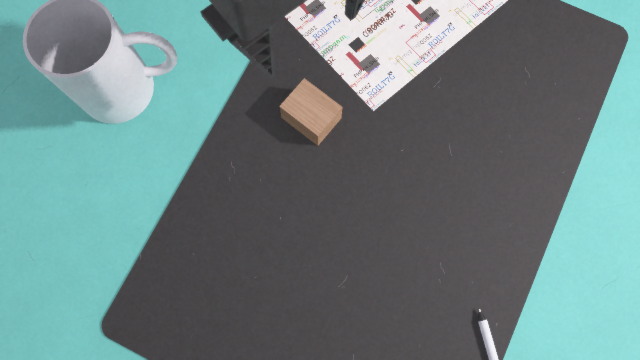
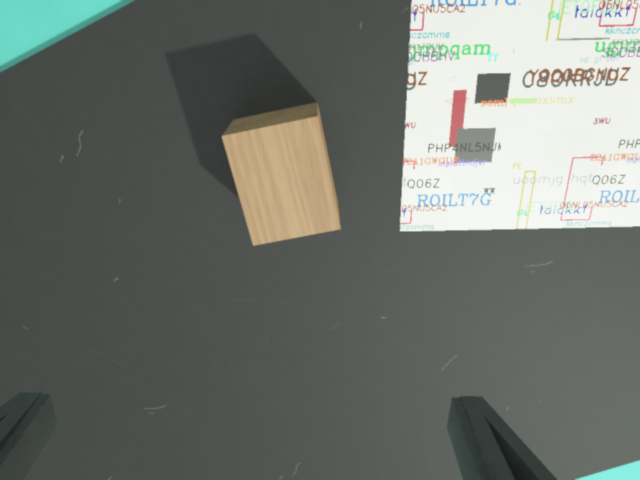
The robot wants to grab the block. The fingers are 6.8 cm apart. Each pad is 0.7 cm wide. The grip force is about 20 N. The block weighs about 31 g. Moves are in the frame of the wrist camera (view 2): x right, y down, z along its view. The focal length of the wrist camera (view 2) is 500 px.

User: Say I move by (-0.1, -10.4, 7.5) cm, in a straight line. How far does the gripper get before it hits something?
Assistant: All the way

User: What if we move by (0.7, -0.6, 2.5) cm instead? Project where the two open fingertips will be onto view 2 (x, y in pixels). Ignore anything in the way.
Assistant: (146, 344) and (453, 347)

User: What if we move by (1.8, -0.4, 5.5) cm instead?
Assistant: (223, 330) and (463, 332)

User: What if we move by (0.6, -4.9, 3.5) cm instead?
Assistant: (154, 156) and (434, 160)

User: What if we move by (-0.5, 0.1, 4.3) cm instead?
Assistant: (124, 357) and (387, 359)
